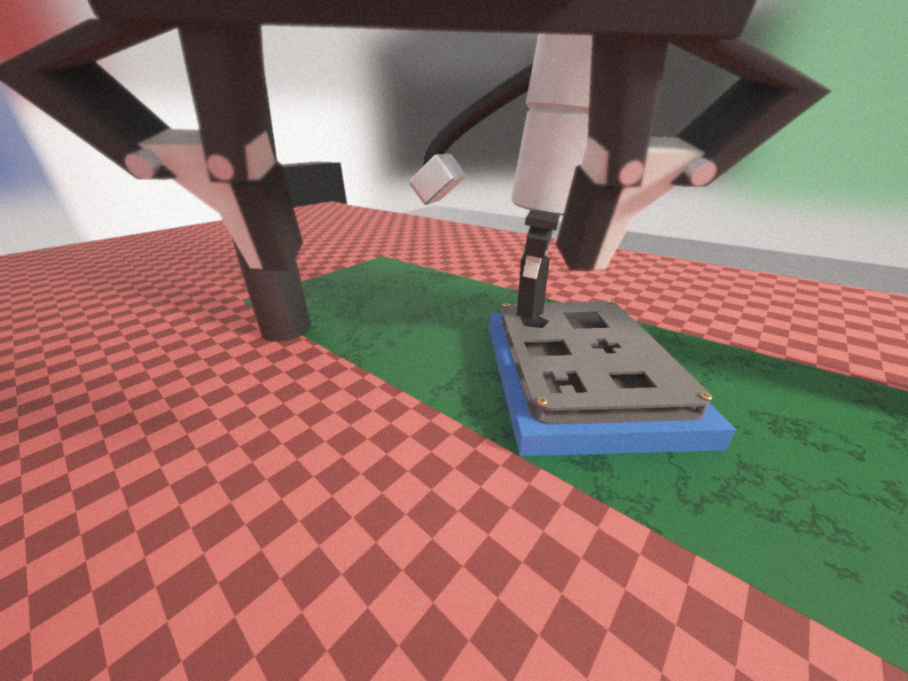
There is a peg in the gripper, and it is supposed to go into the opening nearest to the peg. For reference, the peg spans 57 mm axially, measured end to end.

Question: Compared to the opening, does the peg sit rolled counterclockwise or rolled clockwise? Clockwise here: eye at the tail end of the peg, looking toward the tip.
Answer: Clockwise

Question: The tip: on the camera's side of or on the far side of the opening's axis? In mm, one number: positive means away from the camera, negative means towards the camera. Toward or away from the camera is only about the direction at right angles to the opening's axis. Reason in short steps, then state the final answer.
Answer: Tip at [528, 313], opening at [534, 321]
Gap along the axis ≈ 1.2 mm
Pushed straight in, it lands at [528, 314]
Its miss has a component of 6.6 px away from the camera
Scale that way ≈ 0.48 px/mm
Offset = 6.6 / 0.48 = 13.8 mm
So: +13.8
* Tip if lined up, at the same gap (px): [534, 320]
